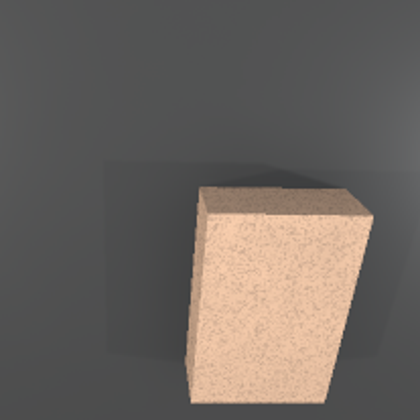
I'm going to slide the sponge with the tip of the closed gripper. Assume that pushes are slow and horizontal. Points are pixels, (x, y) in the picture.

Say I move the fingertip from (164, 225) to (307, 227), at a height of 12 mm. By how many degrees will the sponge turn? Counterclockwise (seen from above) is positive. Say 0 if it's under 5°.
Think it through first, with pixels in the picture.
In the picture, it goes mostly right.
The center of mass is at (265, 300). Projected to the push's height, it's at (263, 296).
The push's line passes above the center of mass.
Pushing right, above the center of mass, turns it clockwise.
Answer: -38
